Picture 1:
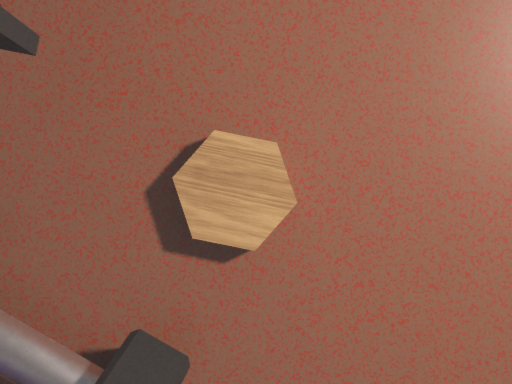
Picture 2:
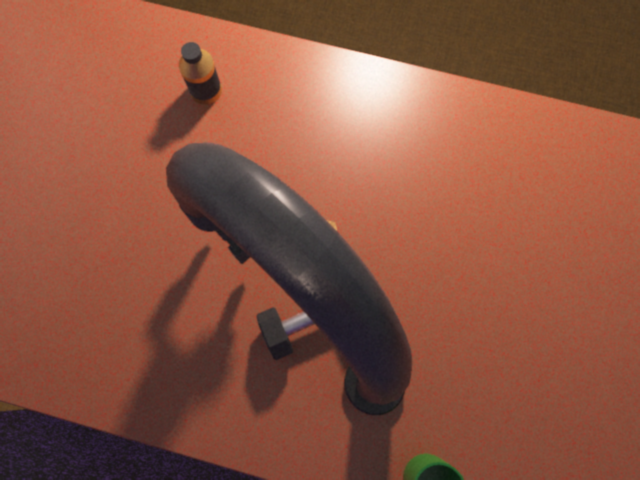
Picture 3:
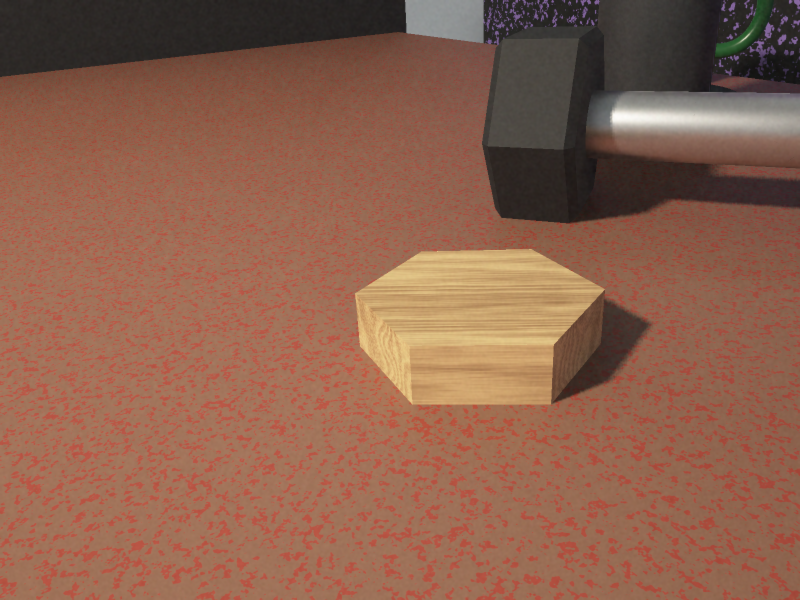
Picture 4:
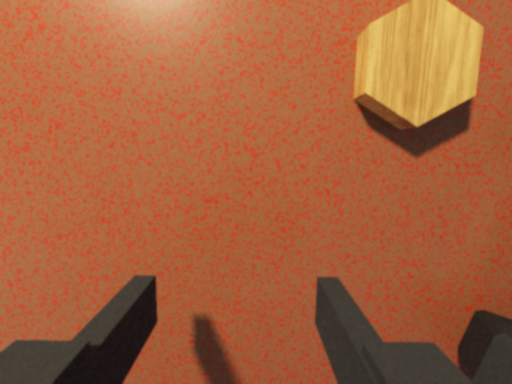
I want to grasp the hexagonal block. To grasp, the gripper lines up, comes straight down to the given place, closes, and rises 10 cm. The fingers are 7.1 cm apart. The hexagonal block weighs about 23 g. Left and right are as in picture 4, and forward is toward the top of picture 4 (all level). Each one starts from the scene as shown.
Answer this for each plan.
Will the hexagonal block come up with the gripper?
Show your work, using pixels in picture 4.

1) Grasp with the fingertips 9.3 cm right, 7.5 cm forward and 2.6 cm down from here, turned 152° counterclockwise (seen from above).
Open fingertips: (361, 97) and (476, 166)
Their height above the table: 1.0 cm
Way in: a finger hits the hexagonal block at (364, 92).
Answer: No

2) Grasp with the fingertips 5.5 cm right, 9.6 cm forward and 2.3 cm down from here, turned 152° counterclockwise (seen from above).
Open fingertips: (288, 51) and (411, 125)
Their height above the table: 1.3 cm
Way in: a finger hits the hexagonal block at (426, 106).
Answer: No
